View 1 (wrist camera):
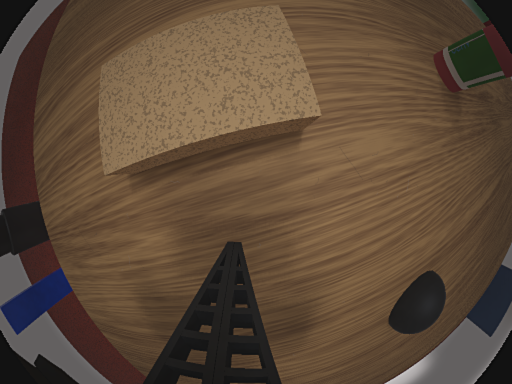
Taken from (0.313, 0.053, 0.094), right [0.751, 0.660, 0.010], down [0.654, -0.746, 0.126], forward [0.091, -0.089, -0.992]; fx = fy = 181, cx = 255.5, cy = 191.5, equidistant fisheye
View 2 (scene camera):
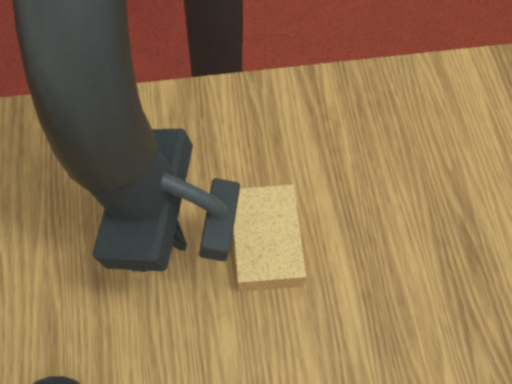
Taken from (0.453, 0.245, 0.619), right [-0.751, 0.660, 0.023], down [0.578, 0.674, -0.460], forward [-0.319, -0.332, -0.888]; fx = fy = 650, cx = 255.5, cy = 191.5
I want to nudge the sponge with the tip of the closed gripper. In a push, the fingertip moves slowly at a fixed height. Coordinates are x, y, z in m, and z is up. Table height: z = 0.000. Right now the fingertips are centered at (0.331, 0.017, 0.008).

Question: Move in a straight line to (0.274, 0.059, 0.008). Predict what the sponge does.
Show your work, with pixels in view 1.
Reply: The push goes from (234, 246) to (203, 111).
In view 1, it goes mostly up.
The center of mass is at (192, 85). Projected to the push's height, it's at (196, 89).
The push's line passes through the center of mass.
Pushing up, through the center of mass, slides it with almost no turn.
Answer: It slides along with almost no turn.

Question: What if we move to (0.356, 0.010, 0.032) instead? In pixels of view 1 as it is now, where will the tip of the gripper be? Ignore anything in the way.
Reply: (262, 307)
